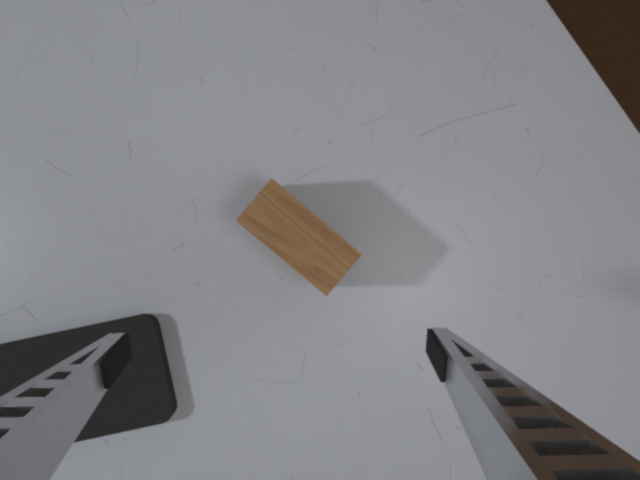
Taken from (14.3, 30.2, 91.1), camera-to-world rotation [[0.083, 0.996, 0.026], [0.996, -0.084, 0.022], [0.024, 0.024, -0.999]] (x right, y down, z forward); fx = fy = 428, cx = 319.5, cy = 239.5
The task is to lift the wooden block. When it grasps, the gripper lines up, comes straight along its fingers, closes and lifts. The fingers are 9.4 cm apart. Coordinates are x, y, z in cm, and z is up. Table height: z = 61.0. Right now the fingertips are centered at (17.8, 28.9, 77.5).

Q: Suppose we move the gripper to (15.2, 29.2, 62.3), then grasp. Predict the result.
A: It's held firmly, and lifts cleanly.

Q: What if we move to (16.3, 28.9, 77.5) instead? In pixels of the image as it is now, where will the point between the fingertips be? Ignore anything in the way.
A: (275, 294)

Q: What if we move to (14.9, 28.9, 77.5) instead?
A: (272, 253)
